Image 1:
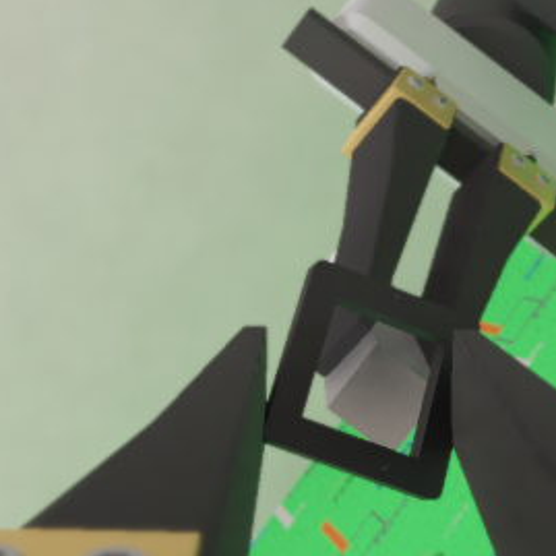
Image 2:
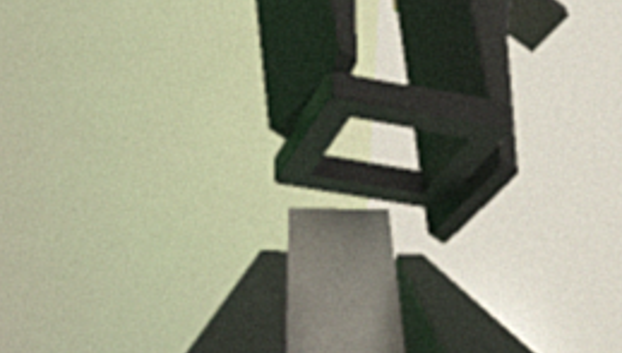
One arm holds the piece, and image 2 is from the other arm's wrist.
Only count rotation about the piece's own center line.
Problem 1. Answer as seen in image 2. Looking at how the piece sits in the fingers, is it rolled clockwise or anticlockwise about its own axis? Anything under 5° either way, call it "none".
Anticlockwise

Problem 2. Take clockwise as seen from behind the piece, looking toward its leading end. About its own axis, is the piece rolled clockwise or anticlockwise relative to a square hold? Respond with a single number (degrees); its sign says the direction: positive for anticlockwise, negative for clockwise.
-16

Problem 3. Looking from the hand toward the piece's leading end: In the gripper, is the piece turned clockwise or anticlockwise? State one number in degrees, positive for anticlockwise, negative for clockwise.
-16

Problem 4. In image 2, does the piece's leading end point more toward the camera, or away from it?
Toward
